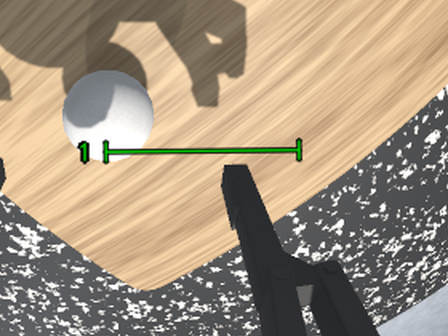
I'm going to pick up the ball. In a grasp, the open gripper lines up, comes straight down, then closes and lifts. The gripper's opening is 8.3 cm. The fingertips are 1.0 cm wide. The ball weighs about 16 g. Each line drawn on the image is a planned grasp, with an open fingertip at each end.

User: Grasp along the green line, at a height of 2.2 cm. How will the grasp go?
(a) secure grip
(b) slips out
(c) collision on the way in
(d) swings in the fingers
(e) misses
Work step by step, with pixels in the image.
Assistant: Open fingertips: (106, 151) and (299, 149)
Way in: a finger hits the ball at (102, 157).
Answer: c
